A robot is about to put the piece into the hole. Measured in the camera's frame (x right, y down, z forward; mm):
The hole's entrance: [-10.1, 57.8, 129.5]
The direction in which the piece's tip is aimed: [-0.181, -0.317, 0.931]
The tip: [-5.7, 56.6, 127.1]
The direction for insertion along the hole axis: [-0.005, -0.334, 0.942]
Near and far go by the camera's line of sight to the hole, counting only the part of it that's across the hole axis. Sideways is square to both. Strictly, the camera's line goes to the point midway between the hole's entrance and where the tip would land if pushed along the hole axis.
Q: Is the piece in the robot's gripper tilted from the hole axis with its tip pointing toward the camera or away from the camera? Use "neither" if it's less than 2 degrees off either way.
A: neither

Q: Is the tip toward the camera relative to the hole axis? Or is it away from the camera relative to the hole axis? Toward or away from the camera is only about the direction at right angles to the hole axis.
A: Toward

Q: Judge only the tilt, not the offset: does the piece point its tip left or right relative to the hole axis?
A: Left

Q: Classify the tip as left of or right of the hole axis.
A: Right
